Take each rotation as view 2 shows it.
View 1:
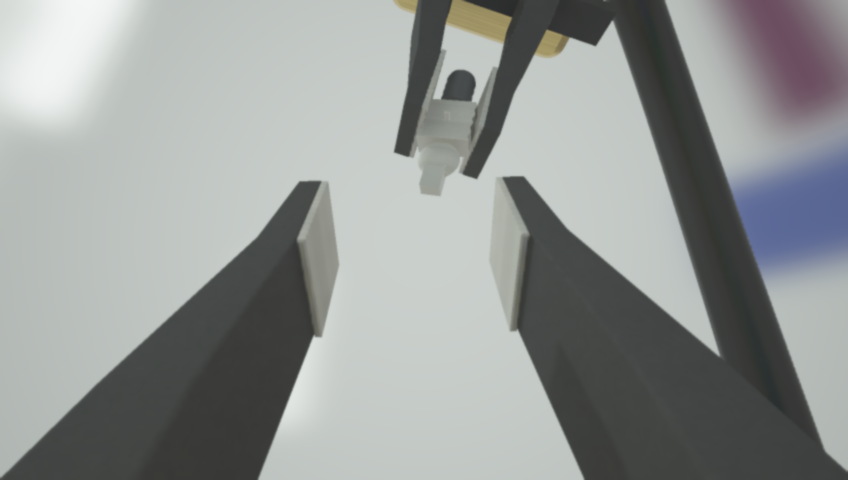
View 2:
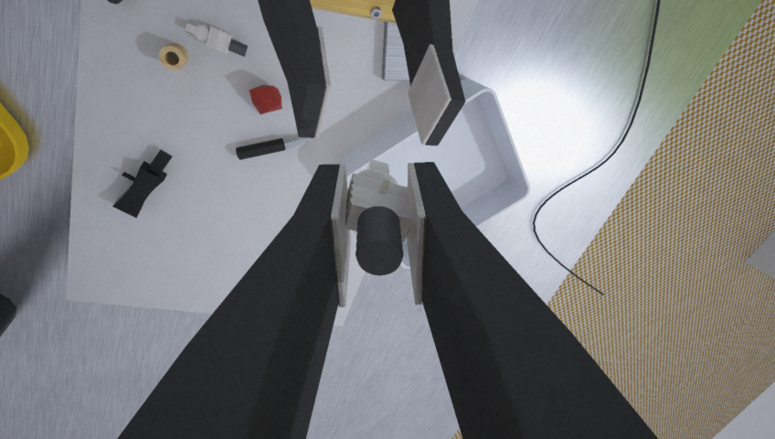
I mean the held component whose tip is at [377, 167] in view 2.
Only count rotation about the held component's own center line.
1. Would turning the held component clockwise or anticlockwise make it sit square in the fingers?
anticlockwise
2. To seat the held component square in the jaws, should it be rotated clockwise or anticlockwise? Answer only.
anticlockwise
